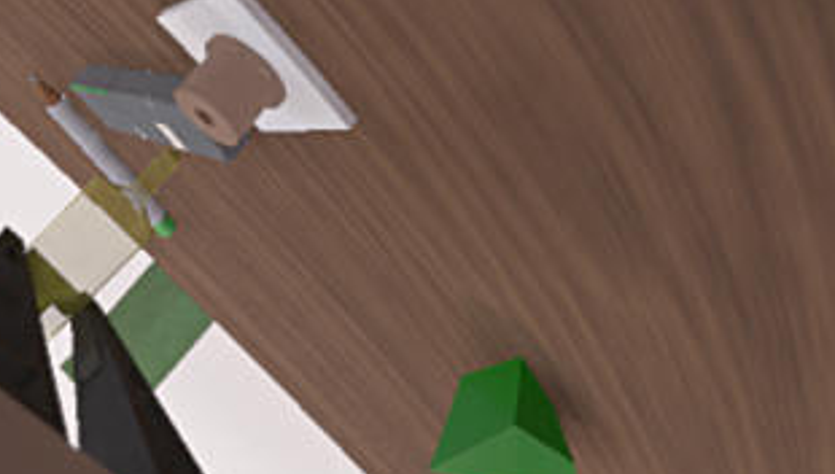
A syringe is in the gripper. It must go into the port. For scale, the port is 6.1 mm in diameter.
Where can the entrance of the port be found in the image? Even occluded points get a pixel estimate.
(205, 118)

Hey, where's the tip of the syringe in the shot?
(174, 154)

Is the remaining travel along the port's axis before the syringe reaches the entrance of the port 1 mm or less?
No

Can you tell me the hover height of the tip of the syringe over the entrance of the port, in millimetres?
10.9 mm

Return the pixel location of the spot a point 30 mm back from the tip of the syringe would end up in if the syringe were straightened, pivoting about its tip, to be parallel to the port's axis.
(82, 260)

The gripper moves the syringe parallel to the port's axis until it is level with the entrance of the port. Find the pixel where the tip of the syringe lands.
(206, 118)

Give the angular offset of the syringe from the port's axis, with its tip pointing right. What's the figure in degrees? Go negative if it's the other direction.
3

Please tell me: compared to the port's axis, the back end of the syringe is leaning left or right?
Left
